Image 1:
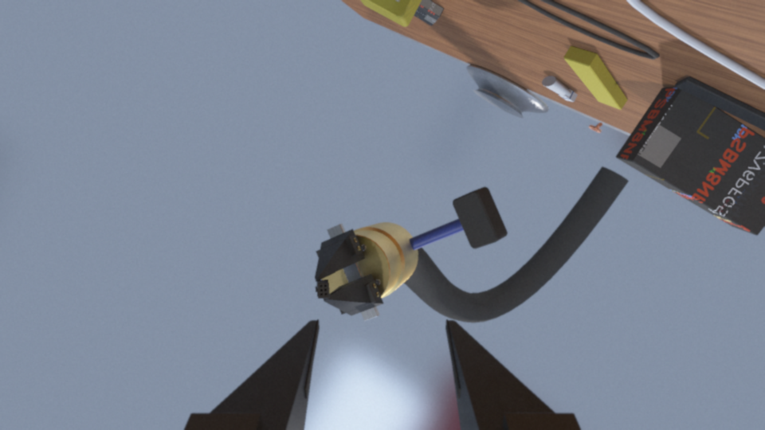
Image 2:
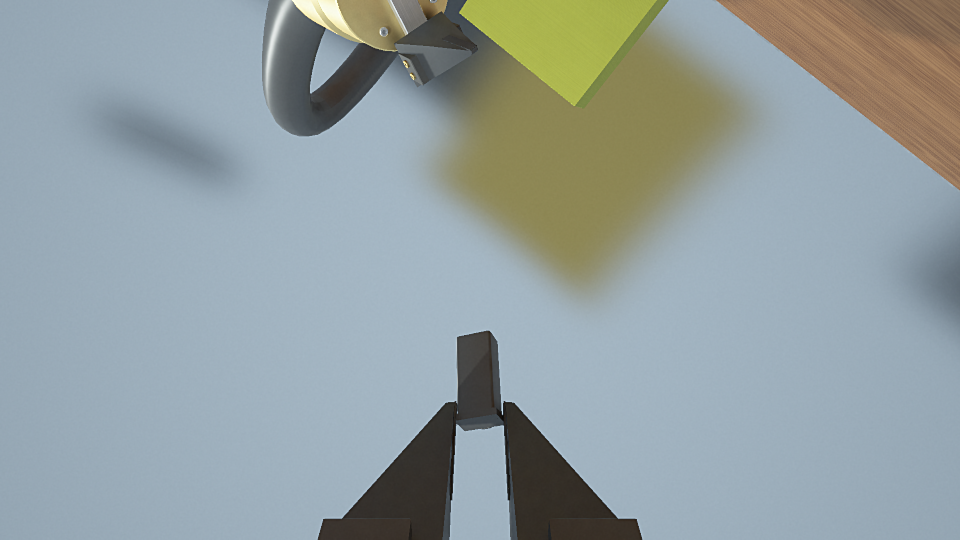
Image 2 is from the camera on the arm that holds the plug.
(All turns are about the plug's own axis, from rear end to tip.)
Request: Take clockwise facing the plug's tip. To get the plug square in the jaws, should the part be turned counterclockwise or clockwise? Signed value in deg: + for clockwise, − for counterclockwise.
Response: -19.1
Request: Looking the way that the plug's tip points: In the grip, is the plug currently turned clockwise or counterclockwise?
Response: counterclockwise
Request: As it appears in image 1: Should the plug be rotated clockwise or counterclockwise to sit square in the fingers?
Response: counterclockwise
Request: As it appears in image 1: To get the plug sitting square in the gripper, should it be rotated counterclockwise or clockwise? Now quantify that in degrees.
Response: counterclockwise, 19.1 deg
